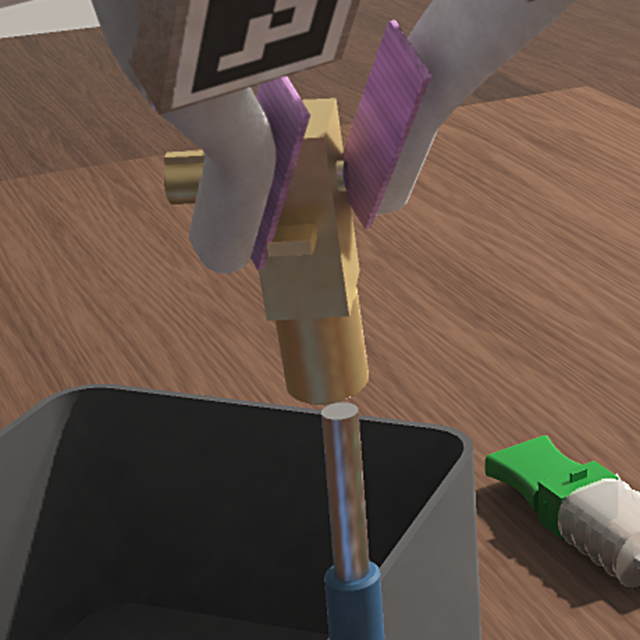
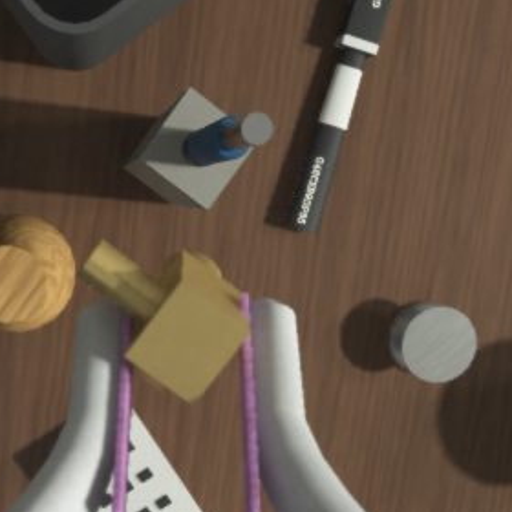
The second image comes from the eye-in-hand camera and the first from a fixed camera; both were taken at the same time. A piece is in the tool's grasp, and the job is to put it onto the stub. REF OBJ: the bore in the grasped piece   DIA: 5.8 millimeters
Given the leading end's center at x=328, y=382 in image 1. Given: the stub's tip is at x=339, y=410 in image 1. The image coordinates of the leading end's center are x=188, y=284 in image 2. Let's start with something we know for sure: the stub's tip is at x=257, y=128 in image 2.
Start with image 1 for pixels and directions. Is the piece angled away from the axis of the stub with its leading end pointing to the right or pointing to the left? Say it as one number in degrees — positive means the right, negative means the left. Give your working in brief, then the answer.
Leading end at x=328, y=382
20 mm back along its center line: x=306, y=243
If it were straight, that would be at x=316, y=233
The difference has a component of 10.5 px to the left
At about 8.5 px/mm, that's 10.5 / 8.5 = 1.2 mm
Its back end leans asin(1.2 / 20) = 3° that way, so its leading end points to the right
Answer: +3
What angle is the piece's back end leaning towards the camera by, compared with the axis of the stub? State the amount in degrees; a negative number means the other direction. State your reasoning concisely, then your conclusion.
Leading end at x=328, y=382
20 mm back along its center line: x=306, y=243
If it were straight, that would be at x=316, y=233
The difference has a component of 7.5 px nearer to the camera
At about 2.9 px/mm, that's 7.5 / 2.9 = 2.6 mm
Its back end leans asin(2.6 / 20) = 7° that way, so its leading end points further from the camera
Answer: +7
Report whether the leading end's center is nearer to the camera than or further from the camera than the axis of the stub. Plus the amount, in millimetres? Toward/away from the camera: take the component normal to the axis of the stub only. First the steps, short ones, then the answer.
Leading end at x=328, y=382, stub at x=339, y=410
Gap along the axis ≈ 18.2 mm
Pushed straight on, it lands at x=337, y=508
Its miss has a component of 96.8 px nearer to the camera
Scale that way ≈ 3.49 px/mm
Offset = 96.8 / 3.49 = 27.7 mm
Answer: nearer, 27.7 mm
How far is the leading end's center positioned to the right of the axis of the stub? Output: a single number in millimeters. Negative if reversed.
-1.3
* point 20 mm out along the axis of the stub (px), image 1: x=330, y=285
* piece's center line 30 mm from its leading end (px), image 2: x=187, y=331
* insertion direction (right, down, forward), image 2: [-0.11, -0.17, 0.98]
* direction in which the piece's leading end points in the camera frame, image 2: [0.00, -0.25, 0.97]
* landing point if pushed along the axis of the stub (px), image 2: x=176, y=273
